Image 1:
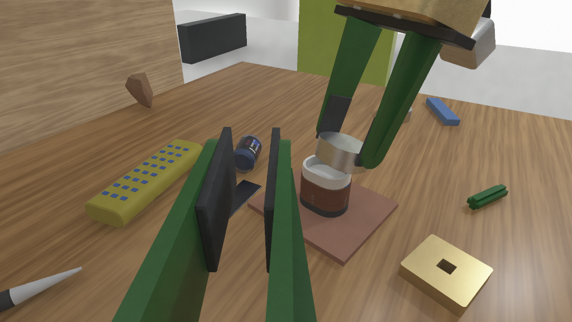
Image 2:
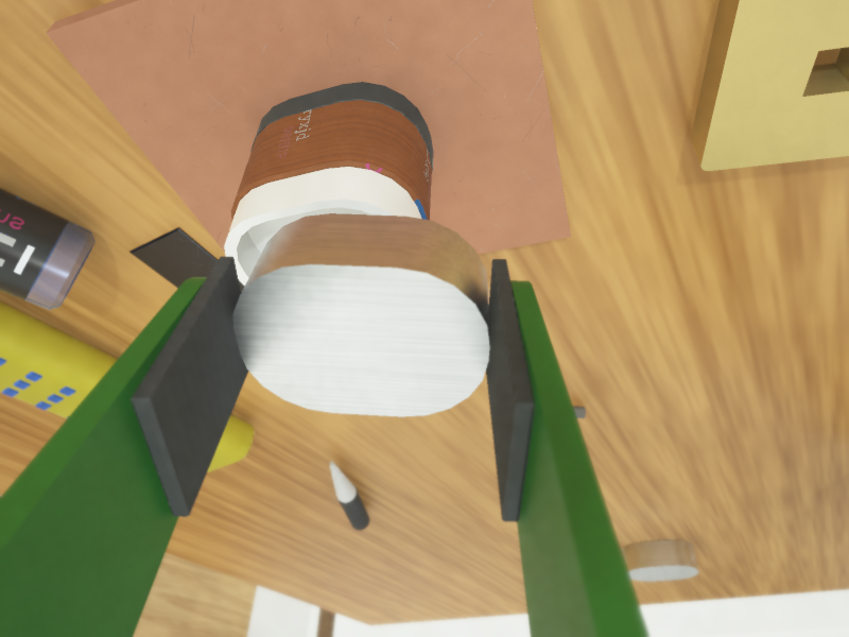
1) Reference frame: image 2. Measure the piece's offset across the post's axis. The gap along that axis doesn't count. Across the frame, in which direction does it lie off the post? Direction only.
right

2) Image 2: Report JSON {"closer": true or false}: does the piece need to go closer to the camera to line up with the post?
{"closer": false}

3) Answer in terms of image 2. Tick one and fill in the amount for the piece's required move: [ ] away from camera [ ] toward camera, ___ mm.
Away from camera, 5.1 mm

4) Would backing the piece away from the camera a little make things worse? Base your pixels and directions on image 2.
No

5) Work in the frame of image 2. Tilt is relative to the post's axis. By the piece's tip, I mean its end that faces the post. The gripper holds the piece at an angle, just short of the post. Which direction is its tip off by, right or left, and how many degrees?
Right, 4.5 degrees

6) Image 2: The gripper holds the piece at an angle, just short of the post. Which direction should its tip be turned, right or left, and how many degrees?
Left, 4.5 degrees

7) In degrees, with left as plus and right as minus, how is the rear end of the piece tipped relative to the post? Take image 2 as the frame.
+4.5°

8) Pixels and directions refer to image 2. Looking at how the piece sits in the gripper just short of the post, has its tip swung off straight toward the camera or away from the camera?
Its tip has swung 12.4° away from the camera.

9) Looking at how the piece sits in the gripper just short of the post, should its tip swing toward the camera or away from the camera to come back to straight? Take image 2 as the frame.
Its tip should swing 12.4° toward the camera.

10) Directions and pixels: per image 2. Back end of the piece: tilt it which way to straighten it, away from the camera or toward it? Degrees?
Away from the camera, 12.4°

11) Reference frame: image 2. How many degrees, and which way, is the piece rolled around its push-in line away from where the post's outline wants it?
16.6° clockwise.
